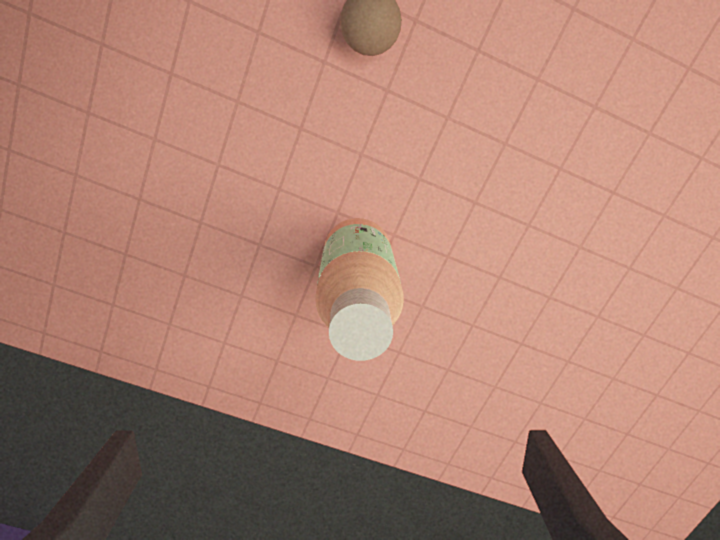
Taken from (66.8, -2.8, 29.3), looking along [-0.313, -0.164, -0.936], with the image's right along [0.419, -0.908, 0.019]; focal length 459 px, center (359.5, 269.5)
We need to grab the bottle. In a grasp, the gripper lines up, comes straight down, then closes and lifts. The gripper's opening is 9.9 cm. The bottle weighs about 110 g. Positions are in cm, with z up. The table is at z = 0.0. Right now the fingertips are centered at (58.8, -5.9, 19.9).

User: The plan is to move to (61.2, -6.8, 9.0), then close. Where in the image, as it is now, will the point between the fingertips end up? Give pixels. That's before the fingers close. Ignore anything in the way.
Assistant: (381, 250)

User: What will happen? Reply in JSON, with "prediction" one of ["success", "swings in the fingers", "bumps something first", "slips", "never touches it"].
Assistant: {"prediction": "never touches it"}

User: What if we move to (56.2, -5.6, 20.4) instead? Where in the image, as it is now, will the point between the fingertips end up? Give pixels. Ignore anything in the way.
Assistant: (281, 535)
